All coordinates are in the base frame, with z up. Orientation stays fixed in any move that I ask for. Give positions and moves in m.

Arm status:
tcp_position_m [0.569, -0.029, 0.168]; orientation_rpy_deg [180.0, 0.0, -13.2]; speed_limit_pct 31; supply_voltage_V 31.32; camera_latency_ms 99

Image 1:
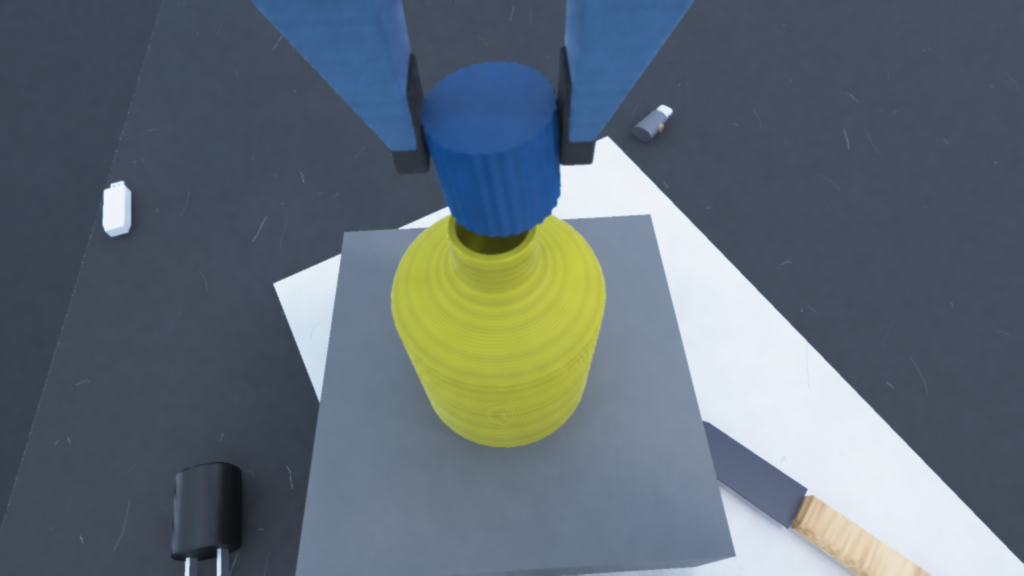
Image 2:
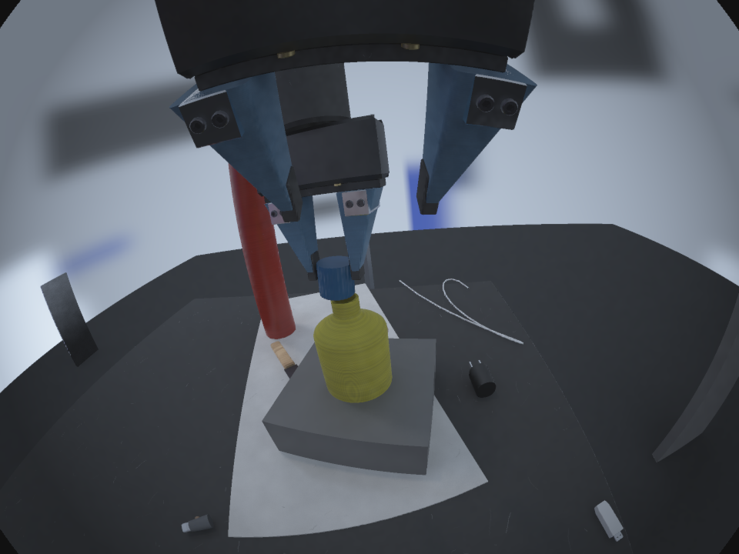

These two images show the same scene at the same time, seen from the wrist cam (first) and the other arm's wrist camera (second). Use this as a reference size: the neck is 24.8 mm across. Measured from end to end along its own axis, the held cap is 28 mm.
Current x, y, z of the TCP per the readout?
[0.569, -0.029, 0.168]
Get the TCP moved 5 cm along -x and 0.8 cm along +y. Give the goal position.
[0.519, -0.021, 0.168]
